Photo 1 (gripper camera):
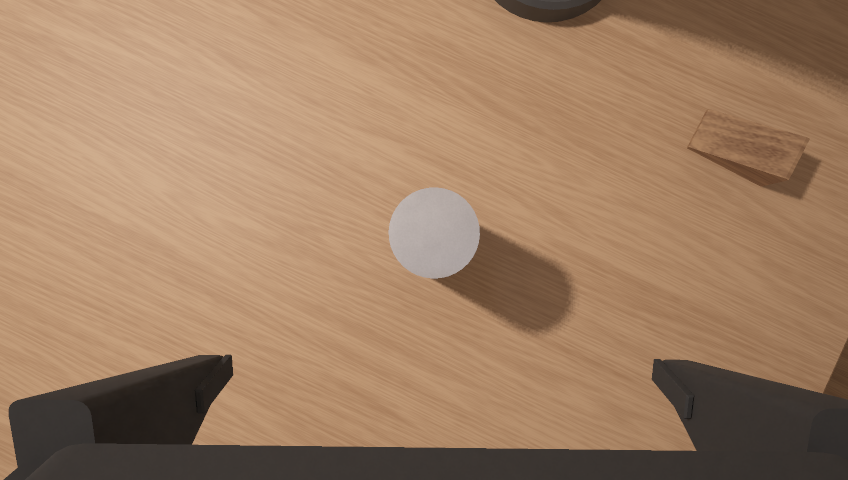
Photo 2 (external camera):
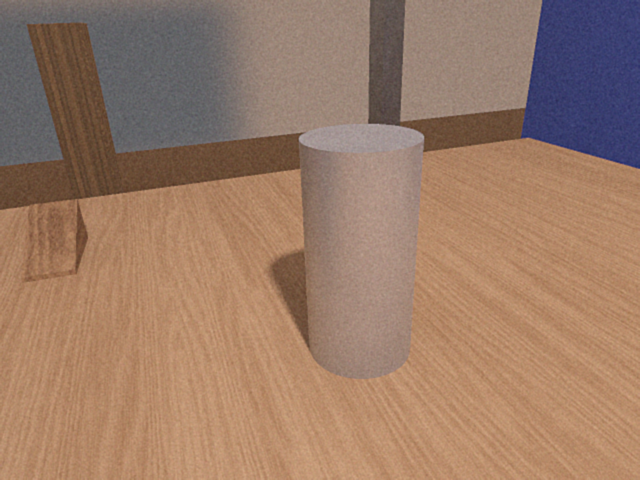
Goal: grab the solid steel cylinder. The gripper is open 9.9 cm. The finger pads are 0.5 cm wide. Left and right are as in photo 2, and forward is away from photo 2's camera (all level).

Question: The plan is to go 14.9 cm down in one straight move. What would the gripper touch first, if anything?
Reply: Nothing
